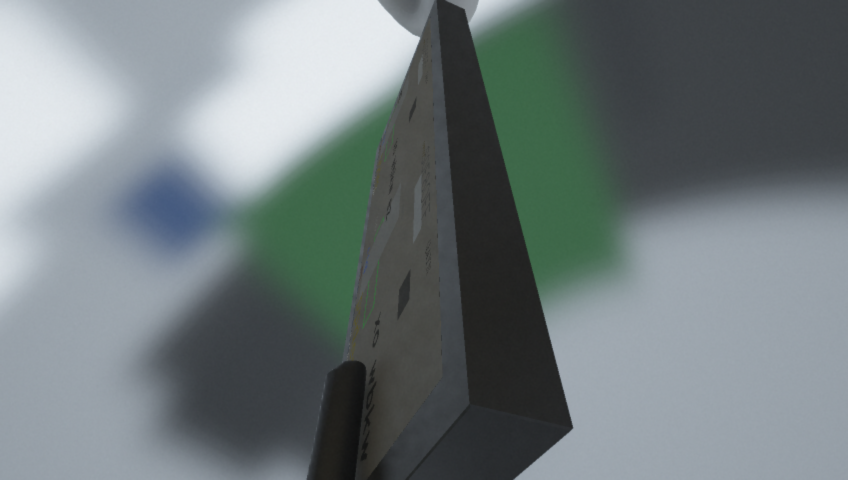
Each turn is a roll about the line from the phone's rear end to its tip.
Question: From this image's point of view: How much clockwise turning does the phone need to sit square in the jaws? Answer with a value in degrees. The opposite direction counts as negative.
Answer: -22
